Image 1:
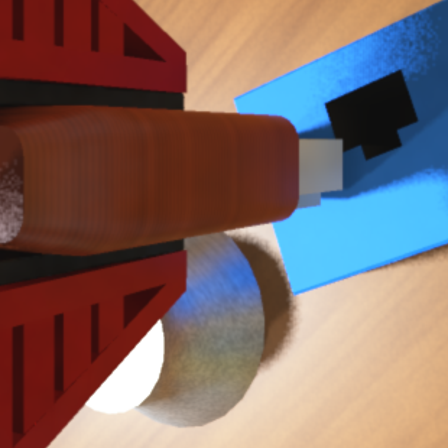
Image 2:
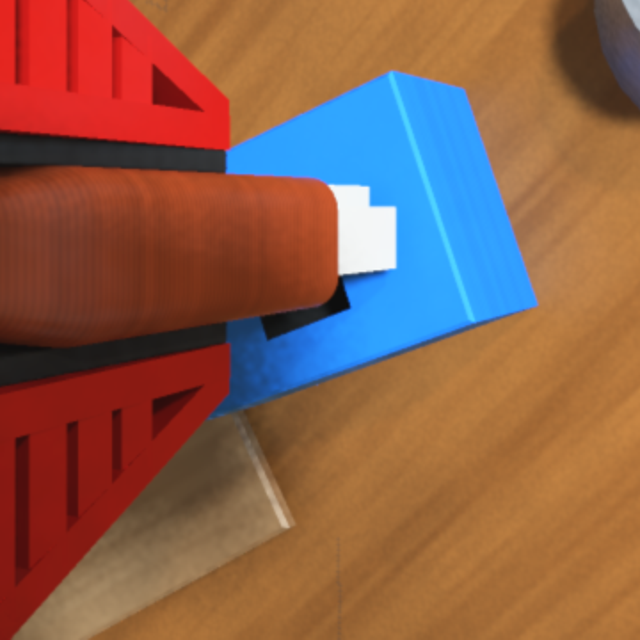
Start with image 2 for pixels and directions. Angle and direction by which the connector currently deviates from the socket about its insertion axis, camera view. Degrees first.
20° clockwise
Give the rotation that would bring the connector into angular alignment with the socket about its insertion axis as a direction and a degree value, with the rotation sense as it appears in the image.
anticlockwise 20 deg
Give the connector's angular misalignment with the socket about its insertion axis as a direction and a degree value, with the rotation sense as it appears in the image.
clockwise 20 deg
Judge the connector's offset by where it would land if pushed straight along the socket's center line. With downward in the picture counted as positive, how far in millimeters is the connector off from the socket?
-5.9 mm
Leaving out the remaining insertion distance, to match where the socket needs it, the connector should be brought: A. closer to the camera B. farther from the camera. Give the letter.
B
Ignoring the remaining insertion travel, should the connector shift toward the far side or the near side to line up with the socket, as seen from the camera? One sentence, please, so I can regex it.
It should shift toward the far side.
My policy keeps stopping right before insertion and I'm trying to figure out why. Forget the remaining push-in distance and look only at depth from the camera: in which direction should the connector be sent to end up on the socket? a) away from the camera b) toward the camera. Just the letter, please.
a
